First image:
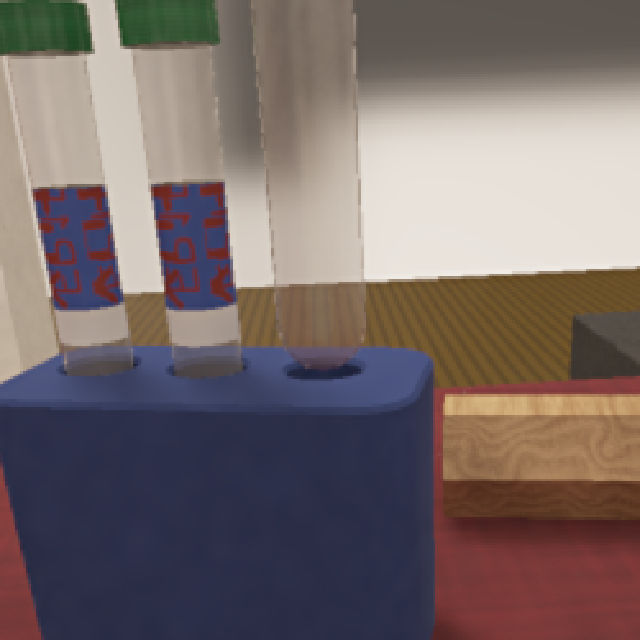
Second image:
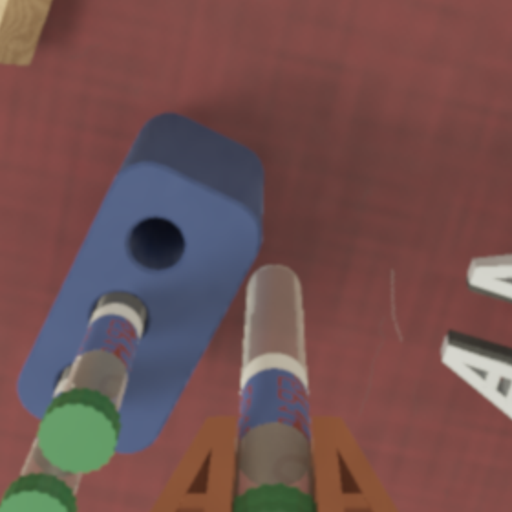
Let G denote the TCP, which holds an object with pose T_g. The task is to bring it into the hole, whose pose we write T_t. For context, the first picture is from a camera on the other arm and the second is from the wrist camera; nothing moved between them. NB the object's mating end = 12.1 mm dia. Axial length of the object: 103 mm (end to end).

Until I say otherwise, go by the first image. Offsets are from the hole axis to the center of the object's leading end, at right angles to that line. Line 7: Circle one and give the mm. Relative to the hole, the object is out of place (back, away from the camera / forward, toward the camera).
Forward, toward the camera, 28.6 mm
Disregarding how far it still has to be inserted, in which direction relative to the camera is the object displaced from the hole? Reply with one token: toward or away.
toward
